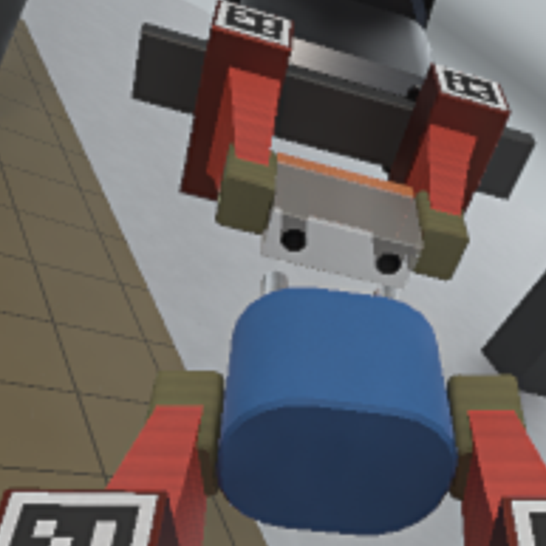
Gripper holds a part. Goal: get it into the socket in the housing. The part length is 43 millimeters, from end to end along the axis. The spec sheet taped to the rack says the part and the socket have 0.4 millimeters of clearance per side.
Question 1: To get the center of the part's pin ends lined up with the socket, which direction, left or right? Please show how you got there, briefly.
Tip at (330, 287), socket at (341, 252)
Gap along the axis ≈ 19.3 mm
Pushed straight in, it lands at (329, 228)
Its miss has a component of 11.7 px left
Scale that way ≈ 5.27 px/mm
Offset = 11.7 / 5.27 = 2.2 mm
So: Right

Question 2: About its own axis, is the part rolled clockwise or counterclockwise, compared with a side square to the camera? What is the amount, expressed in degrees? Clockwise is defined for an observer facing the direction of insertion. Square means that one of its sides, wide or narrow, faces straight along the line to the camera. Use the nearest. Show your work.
Across its tip, its midline runs from (263, 278) to (397, 296)
Square to the camera, that would run from (262, 289) to (398, 285)
So it's rolled about 11° clockwise
So: Clockwise, 11 degrees

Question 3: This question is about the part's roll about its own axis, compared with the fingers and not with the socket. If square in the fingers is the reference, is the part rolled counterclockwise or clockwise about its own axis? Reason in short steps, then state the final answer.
Across its tip, its midline runs from (263, 278) to (397, 296)
Square in the fingers, that would run from (262, 287) to (398, 287)
So it's rolled about 9° clockwise
So: Clockwise

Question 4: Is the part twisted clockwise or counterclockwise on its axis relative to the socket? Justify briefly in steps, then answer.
Across its tip, its midline runs from (263, 278) to (397, 296)
Matched to the socket, that would run from (264, 271) to (394, 302)
So it's rolled about 7° counterclockwise
So: Counterclockwise

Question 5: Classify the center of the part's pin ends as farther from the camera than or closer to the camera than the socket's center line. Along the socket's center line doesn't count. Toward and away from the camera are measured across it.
Closer

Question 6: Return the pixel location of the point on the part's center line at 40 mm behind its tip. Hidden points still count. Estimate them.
(335, 457)

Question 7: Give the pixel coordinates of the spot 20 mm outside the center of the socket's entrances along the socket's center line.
(344, 314)

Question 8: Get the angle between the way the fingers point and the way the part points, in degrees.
4 degrees

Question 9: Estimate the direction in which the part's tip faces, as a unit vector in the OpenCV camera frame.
[-0.01, -0.68, 0.73]

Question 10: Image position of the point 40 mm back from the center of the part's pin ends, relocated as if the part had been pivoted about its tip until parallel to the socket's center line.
(335, 457)
